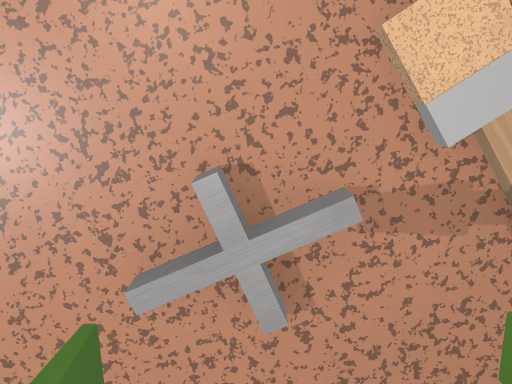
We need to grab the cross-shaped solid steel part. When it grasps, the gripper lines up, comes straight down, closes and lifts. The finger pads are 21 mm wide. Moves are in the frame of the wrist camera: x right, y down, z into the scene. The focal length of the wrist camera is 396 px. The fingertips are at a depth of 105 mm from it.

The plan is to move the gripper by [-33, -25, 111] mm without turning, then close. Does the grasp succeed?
No.

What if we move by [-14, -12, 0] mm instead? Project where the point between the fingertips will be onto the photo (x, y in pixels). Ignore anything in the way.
[250, 308]

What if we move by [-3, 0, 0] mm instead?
[294, 353]

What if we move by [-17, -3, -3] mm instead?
[240, 347]

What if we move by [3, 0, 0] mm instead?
[313, 353]

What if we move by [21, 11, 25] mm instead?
[357, 356]

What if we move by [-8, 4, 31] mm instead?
[268, 326]
